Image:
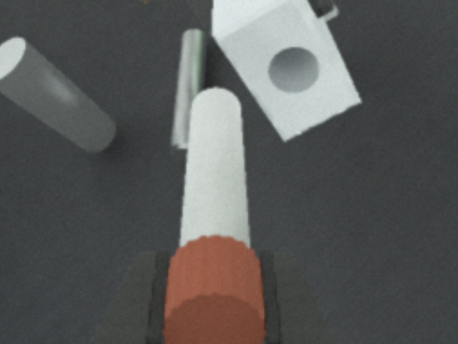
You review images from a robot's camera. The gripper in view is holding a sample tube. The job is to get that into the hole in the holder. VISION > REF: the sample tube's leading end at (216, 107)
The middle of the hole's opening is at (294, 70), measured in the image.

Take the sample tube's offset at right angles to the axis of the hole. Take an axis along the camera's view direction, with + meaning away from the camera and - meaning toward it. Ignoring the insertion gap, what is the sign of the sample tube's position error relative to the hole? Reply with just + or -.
+
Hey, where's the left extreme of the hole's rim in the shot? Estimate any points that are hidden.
(268, 73)
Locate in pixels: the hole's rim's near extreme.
(291, 47)
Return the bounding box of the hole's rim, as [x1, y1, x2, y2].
[268, 47, 319, 93]
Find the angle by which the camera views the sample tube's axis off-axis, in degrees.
30
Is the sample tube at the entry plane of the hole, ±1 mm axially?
yes
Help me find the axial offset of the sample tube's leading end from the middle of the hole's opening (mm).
0.1
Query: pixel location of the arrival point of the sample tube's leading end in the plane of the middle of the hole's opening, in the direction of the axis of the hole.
(216, 107)
